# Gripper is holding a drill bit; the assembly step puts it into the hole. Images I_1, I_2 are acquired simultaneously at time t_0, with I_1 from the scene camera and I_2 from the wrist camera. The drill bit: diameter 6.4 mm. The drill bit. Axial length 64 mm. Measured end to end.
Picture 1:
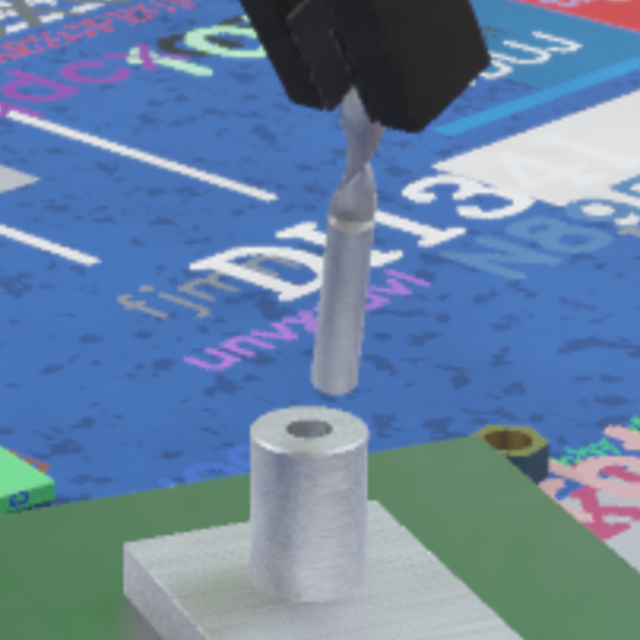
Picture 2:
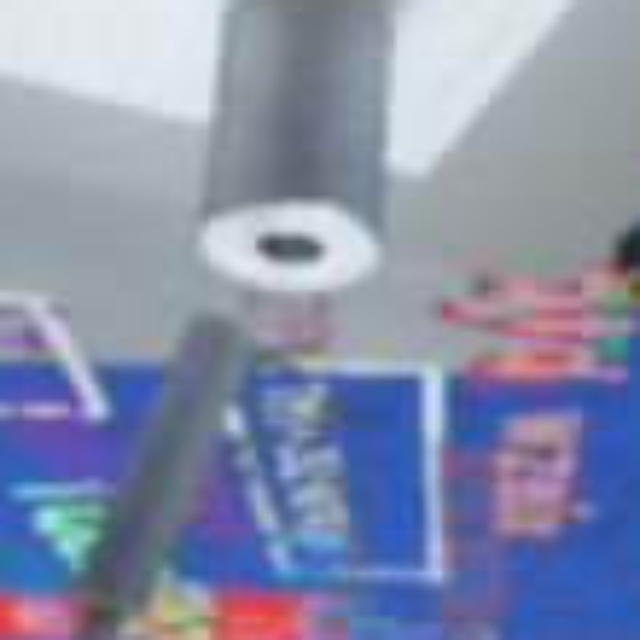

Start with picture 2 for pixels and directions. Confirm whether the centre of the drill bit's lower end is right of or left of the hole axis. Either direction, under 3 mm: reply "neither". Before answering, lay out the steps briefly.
Leading end at (223, 331), hole at (290, 249)
Gap along the axis ≈ 8.7 mm
Pushed straight in, it lands at (231, 243)
Its miss has a component of 58.7 px left
Scale that way ≈ 11.07 px/mm
Offset = 58.7 / 11.07 = 5.3 mm
Answer: left
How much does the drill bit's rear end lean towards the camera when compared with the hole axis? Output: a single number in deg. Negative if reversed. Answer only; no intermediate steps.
7
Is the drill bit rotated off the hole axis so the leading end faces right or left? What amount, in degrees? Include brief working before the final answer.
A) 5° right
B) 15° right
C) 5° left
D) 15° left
Leading end at (223, 331)
20 mm back along its center line: (141, 522)
If it were straight, that would be at (204, 546)
The difference has a component of 63.4 px left
At about 11.94 px/mm, that's 63.4 / 11.94 = 5.3 mm
Its rear end leans asin(5.3 / 20) = 15° that way, so its leading end points right
Answer: B
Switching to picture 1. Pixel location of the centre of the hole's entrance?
(309, 428)
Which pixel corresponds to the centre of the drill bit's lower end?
(333, 383)
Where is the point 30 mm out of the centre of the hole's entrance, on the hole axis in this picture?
(310, 226)
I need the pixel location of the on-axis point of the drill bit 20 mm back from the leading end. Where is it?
(346, 267)
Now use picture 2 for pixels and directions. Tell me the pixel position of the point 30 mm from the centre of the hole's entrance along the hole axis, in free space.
(265, 566)
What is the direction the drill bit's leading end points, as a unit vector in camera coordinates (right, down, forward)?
[0.32, -0.84, 0.43]
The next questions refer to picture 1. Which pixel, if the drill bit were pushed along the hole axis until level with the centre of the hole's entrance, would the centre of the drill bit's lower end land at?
(333, 440)
